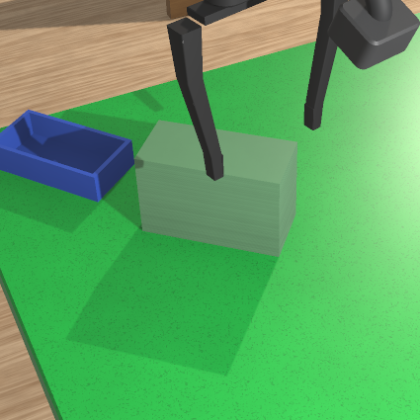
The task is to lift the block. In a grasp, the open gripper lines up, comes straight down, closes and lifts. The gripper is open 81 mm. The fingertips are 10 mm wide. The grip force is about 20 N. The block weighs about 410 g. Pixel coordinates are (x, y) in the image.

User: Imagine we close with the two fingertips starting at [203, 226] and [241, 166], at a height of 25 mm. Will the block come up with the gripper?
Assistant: Yes.
